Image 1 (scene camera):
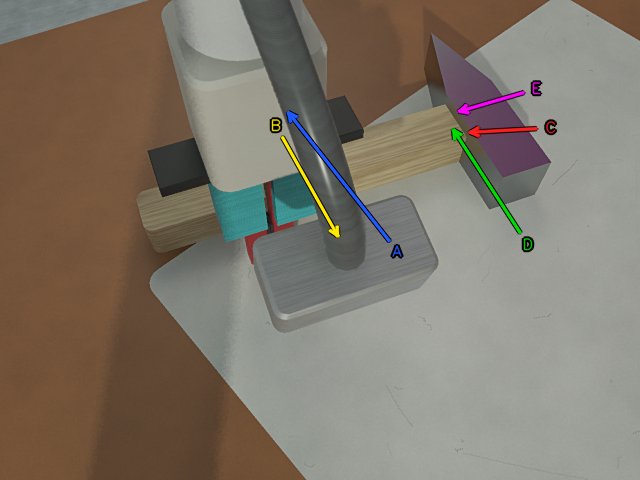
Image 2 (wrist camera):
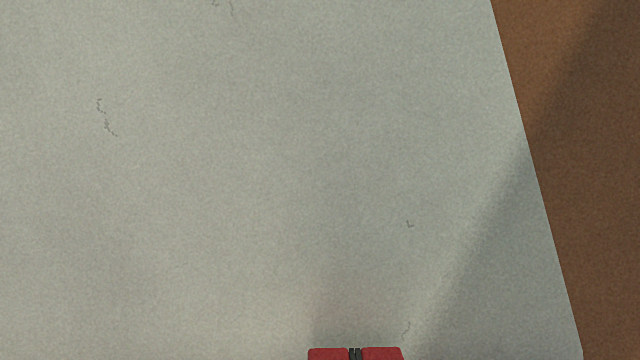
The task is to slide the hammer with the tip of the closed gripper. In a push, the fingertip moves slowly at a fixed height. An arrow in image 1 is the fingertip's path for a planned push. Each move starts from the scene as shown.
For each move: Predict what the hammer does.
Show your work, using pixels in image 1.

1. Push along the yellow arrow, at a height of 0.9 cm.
Center of mass: (463, 131)
Path: (282, 137) to (337, 235)
Looking along the push, its line passes 10.0 cm right of the center of mass.
Pushing on the right turns it counterclockwise.
Answer: It slides, and turns counterclockwise by about 30° (seen from above).

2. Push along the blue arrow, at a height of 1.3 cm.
Center of mass: (463, 131)
Path: (389, 240) to (288, 112)
Looking along the push, its line passes 8.2 cm left of the center of mass.
Pushing on the left turns it clockwise.
Answer: It slides, and turns clockwise by about 35° (seen from above).
